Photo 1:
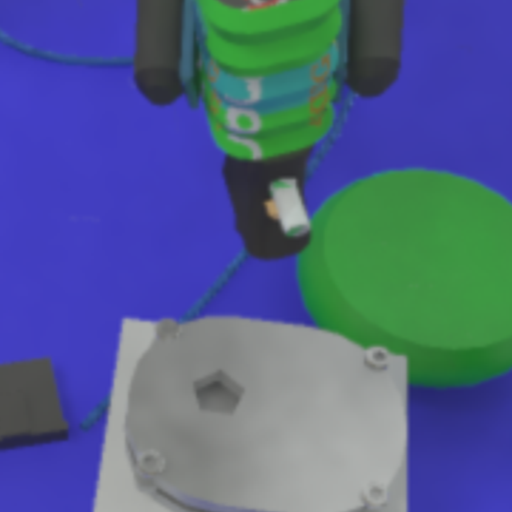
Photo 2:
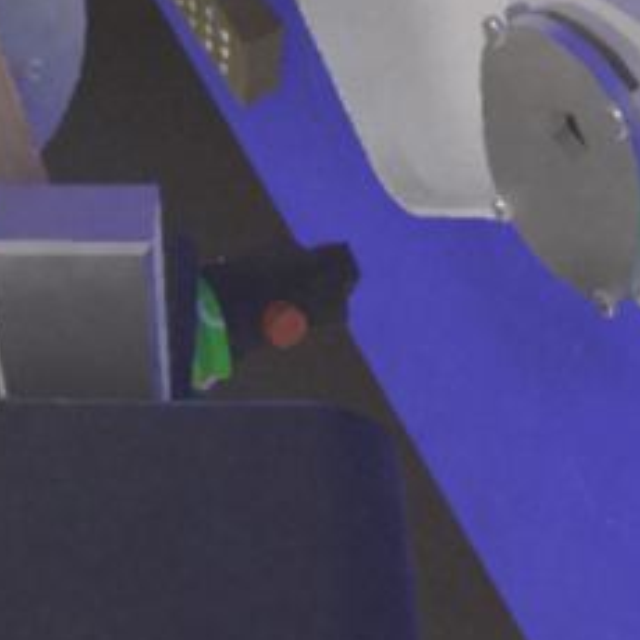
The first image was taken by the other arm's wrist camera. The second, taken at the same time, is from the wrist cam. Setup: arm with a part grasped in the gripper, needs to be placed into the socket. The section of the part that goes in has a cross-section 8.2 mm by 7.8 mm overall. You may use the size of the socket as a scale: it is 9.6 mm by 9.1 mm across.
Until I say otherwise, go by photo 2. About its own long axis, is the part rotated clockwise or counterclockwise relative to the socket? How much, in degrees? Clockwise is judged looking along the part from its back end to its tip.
17 degrees counterclockwise

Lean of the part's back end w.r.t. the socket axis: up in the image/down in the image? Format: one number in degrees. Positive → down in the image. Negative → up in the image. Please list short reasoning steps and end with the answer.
Tip at (346, 264)
20 mm back along its center line: (216, 310)
If it were straight, that would be at (220, 332)
The difference has a component of 20.9 px up in the image
At about 7.5 px/mm, that's 20.9 / 7.5 = 2.8 mm
Its back end leans asin(2.8 / 20) = 8° that way, so its tip points down in the image
Answer: -8

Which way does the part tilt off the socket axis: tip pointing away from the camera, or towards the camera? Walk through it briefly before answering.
If it were straight, the part would be seen about 73° from end-on
It's seen about 65° from end-on
Its back end leans 73 - 65 = 8° towards the camera, so its tip points away from the camera
Answer: Away
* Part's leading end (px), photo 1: (265, 231)
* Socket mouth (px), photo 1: (218, 393)
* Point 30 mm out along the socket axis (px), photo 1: (249, 287)
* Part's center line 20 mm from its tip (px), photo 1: (265, 117)
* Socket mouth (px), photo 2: (566, 134)
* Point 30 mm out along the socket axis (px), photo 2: (405, 223)
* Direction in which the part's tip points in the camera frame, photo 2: [0.90, -0.27, 0.35]
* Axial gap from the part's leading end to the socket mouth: 40.9 mm
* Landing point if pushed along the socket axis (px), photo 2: (572, 139)
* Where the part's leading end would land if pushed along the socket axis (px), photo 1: (220, 386)
